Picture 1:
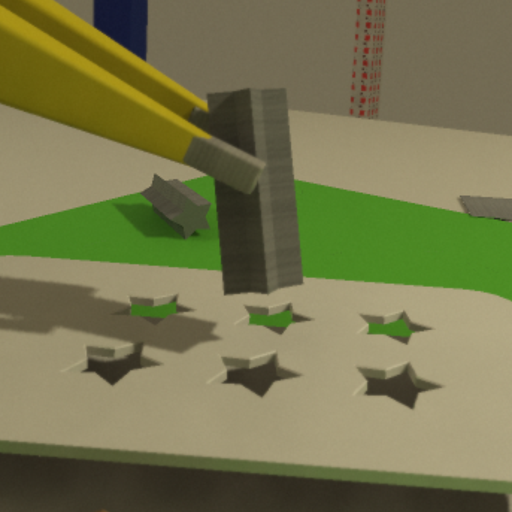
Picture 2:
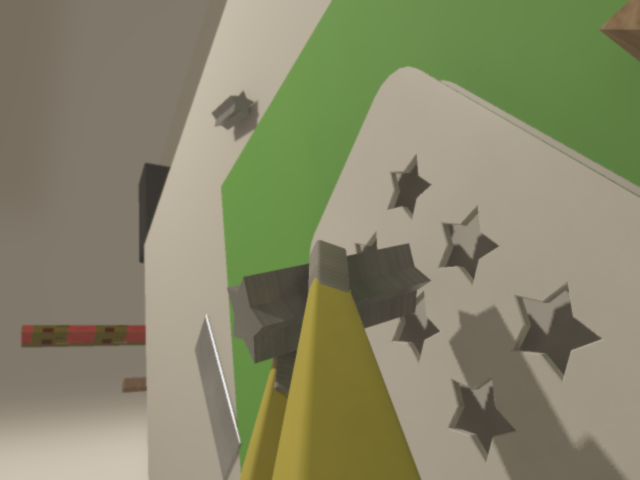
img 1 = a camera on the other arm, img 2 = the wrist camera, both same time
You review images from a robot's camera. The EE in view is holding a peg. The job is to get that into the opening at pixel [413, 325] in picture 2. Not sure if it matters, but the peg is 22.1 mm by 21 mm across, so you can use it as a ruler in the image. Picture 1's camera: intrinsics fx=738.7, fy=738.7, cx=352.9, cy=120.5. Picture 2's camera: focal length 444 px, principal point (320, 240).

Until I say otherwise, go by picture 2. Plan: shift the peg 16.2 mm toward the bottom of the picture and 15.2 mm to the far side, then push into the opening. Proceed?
No. Tilt the peg's back end 14 degrees toward the top of the picture, pivoting on its tip. Then make that move, and push it straight in.
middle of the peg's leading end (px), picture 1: (262, 287)
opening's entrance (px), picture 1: (272, 316)
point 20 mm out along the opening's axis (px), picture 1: (276, 254)
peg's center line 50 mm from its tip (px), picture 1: (247, 110)
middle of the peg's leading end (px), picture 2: (404, 276)
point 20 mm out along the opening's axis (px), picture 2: (368, 325)
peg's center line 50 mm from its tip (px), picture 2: (262, 313)
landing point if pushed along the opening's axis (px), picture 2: (444, 279)
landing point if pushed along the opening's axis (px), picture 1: (259, 347)
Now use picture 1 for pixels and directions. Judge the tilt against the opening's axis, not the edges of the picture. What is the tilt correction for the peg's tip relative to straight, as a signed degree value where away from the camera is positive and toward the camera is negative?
+12°
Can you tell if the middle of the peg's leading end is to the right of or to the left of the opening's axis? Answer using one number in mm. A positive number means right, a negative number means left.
-3.4
